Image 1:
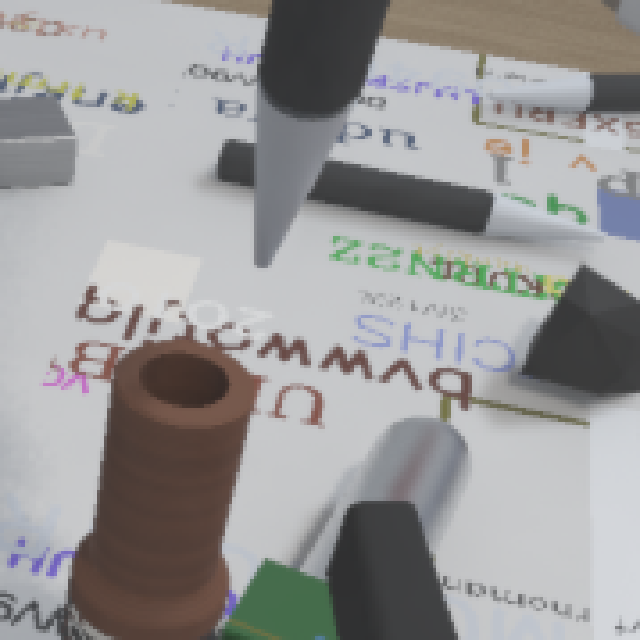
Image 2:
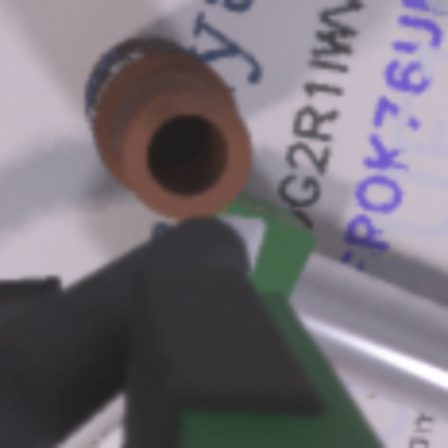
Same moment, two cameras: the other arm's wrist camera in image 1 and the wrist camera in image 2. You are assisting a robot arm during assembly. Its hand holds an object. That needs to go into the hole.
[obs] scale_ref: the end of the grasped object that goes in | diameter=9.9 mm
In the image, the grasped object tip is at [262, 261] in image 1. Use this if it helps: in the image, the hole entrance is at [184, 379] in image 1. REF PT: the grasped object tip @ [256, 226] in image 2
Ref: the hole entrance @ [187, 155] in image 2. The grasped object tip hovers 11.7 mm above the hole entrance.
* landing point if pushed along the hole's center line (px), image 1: [244, 347]
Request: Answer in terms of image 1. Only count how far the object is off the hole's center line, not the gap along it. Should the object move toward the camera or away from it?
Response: toward
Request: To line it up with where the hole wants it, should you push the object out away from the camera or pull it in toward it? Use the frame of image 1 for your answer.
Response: Pull in
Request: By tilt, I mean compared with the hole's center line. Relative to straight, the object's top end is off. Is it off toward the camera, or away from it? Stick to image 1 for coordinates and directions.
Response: toward
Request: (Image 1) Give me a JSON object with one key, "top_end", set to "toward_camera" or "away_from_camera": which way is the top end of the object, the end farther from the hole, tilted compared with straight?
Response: {"top_end": "toward_camera"}
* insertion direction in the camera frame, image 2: [-0.01, -0.29, 0.96]
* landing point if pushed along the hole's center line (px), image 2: [244, 210]
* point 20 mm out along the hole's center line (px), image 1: [212, 223]
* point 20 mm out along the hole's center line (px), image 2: [203, 178]
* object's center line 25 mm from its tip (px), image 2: [208, 260]
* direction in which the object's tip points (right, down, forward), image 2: [0.32, -0.26, 0.91]
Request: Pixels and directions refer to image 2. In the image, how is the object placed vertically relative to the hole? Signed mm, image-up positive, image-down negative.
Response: -7 mm
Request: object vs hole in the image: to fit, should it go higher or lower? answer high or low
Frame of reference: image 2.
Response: high
